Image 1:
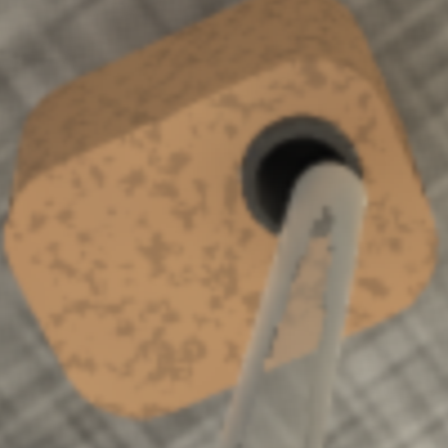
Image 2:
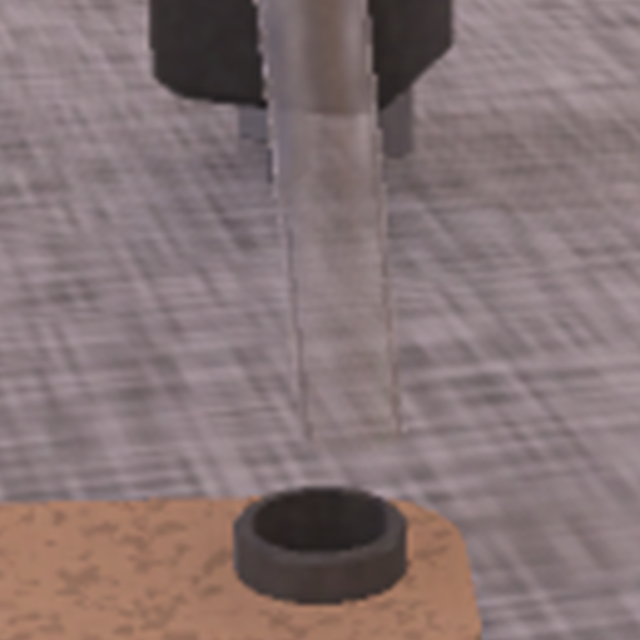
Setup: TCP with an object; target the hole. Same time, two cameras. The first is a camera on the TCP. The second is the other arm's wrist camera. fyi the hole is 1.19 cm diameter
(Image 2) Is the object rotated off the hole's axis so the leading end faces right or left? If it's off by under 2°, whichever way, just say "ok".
right

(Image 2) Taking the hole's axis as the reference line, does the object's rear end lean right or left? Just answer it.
left

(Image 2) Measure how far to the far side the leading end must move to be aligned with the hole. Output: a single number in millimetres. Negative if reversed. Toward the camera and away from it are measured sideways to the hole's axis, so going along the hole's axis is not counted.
0

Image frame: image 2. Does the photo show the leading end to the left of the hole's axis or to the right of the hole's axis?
right

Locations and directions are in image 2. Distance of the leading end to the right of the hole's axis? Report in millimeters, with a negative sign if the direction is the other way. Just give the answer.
+3

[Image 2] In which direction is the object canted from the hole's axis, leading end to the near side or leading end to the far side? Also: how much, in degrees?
near side, 6°
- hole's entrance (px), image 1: [302, 184]
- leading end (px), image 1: [329, 200]
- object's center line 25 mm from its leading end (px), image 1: [316, 256]
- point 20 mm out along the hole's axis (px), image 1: [312, 237]
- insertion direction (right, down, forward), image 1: [-0.03, -0.45, 0.89]
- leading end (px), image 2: [353, 436]
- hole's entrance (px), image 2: [320, 521]
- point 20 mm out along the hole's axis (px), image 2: [319, 303]
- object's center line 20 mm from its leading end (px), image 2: [331, 204]
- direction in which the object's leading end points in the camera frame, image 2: [0.08, 0.95, 0.30]
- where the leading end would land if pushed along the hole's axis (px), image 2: [353, 524]
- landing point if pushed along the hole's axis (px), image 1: [325, 179]
